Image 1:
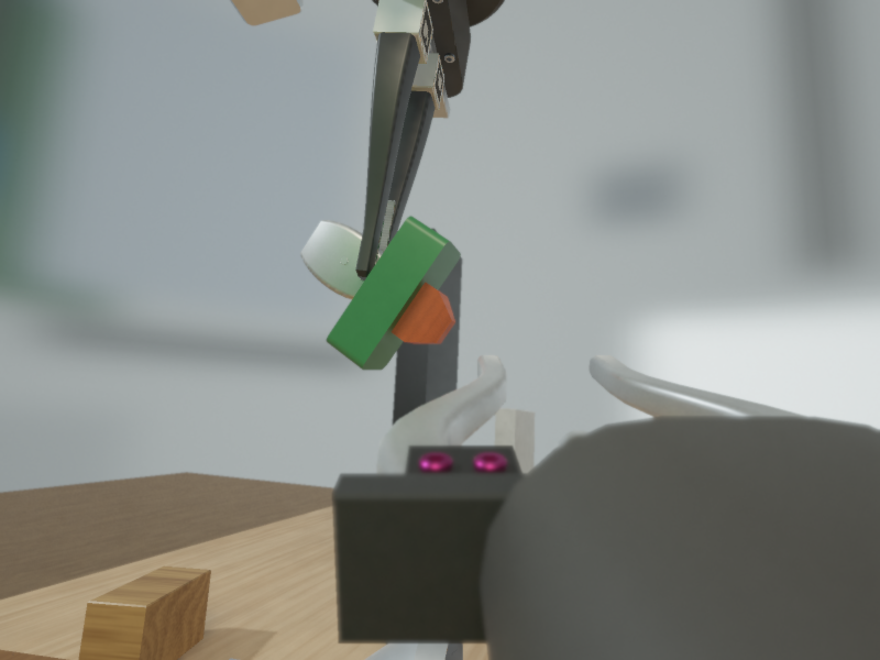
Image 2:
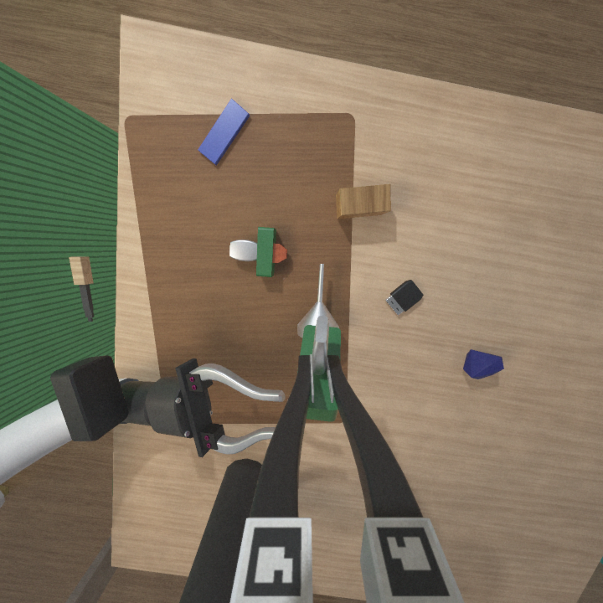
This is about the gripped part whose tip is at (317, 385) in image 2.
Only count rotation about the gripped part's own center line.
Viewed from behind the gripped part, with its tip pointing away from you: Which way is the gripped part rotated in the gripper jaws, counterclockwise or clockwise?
Clockwise

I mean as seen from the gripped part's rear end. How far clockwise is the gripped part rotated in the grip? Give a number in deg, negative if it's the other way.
7

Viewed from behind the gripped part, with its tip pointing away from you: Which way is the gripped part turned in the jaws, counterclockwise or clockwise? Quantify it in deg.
Clockwise, 7°
